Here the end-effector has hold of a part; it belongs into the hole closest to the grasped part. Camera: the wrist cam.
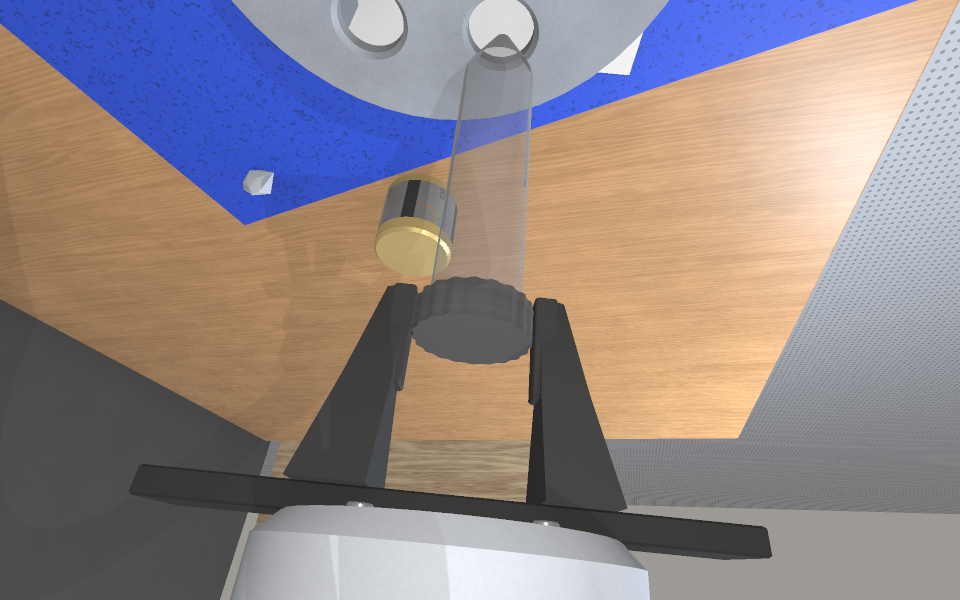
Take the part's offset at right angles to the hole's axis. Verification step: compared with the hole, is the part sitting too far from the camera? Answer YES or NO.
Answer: YES
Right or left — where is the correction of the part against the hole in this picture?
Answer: Left
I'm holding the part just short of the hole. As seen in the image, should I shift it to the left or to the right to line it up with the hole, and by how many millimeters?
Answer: To the left, 1 mm
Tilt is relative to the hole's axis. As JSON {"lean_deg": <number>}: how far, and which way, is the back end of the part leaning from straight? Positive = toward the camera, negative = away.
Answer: {"lean_deg": -4}
